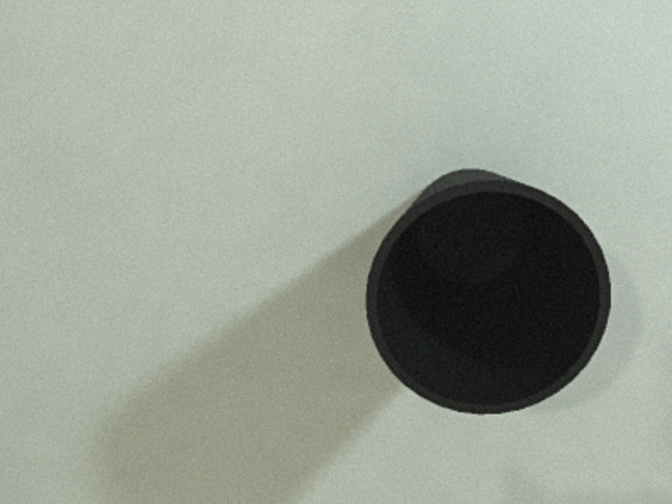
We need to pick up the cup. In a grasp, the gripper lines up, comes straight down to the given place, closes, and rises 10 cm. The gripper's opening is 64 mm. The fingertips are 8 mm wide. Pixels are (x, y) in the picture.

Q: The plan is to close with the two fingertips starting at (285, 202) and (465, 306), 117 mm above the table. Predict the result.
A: The fingers miss it, and close on air.
